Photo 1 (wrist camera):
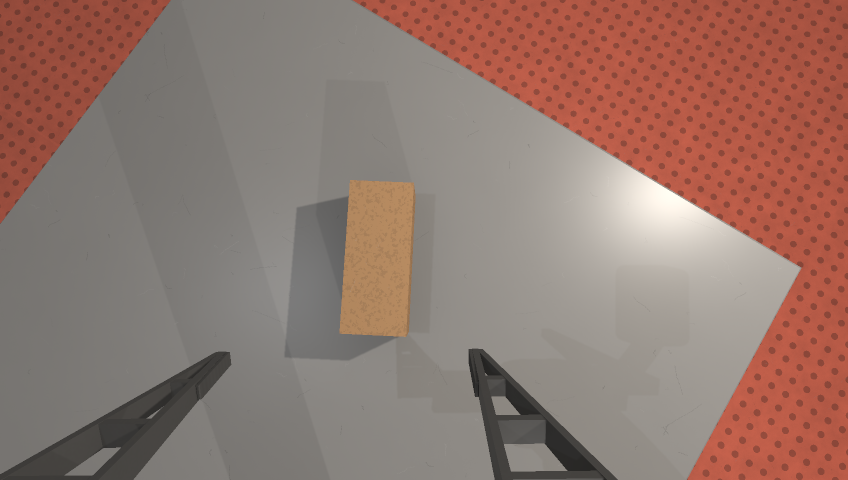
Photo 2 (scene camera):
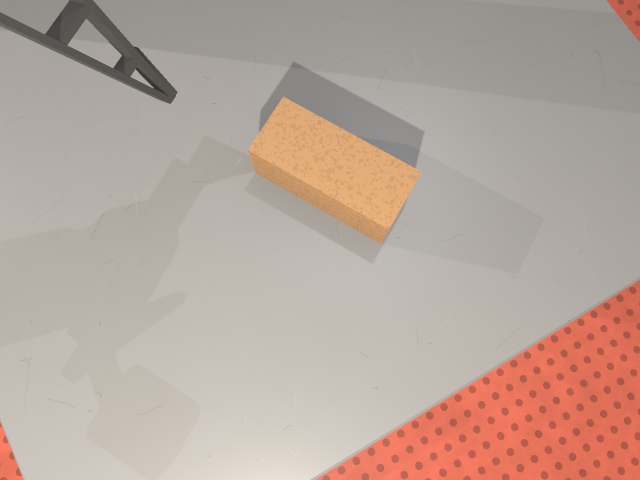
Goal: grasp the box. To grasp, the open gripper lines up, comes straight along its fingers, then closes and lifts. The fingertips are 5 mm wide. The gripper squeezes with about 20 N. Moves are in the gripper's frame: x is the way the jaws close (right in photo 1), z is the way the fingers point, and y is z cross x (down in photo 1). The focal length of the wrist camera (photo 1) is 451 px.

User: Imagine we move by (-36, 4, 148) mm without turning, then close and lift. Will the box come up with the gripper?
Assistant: No
